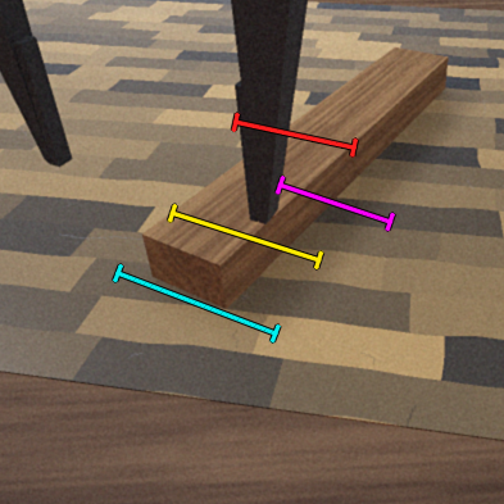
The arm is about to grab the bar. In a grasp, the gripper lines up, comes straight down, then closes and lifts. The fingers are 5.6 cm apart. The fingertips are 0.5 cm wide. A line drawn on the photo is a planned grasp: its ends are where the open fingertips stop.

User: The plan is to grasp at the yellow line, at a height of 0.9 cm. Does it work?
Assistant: Yes
